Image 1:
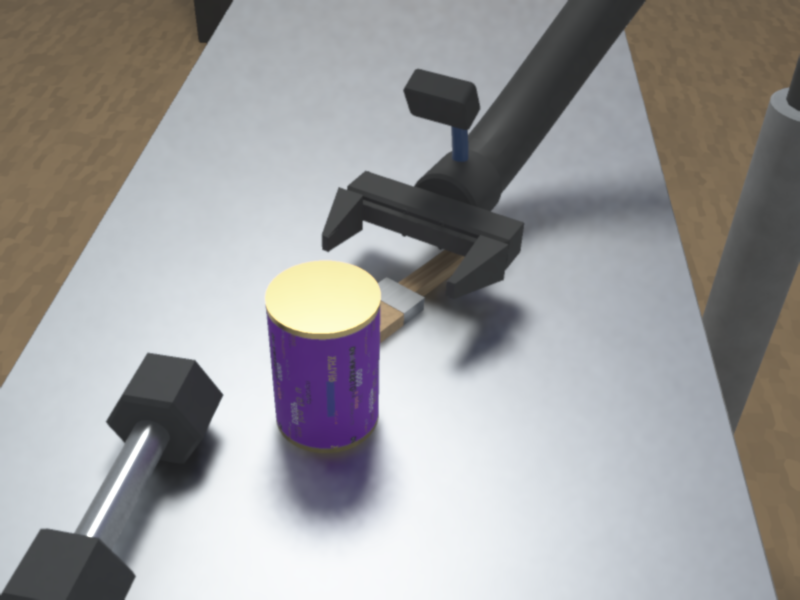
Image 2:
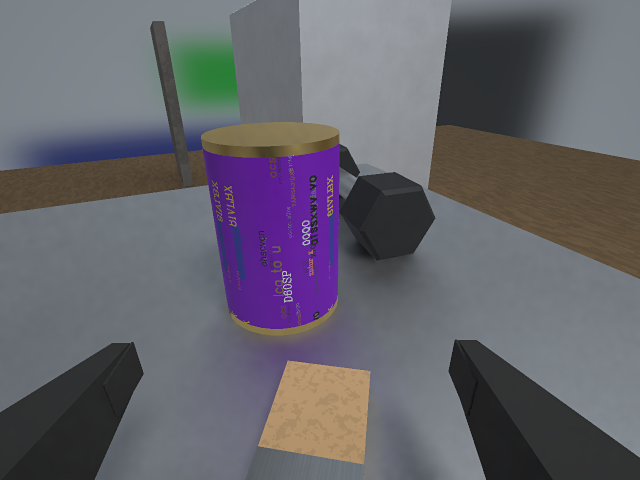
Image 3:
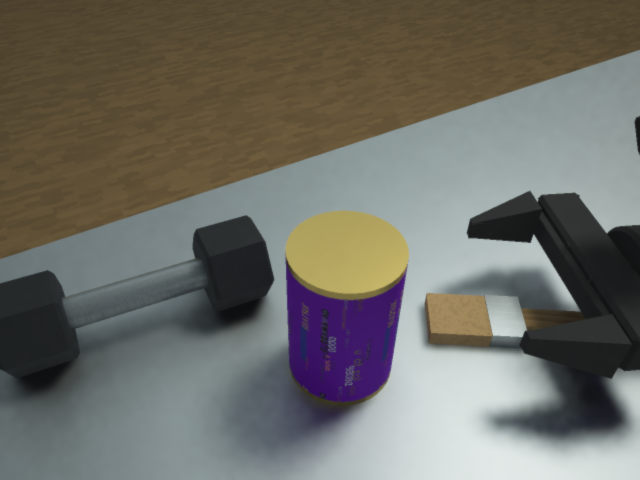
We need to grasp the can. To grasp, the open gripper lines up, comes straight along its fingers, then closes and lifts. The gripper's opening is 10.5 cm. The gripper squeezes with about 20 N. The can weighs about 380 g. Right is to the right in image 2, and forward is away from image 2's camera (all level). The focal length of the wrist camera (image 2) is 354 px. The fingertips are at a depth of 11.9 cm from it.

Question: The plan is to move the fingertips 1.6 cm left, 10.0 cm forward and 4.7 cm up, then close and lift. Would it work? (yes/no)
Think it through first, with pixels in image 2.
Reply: Open fingertips: (172, 151) and (371, 149)
Their height above the table: 10.2 cm
Way in: clear.
The fingers overlap it by 2.7 cm from their tips.
Width at the pads: 7.0 cm
Once gripped, the pads press on it about 20° from head-on.
Weight: about 380 g
Center of mass: (278, 224)
The pads can hold that.
Answer: yes
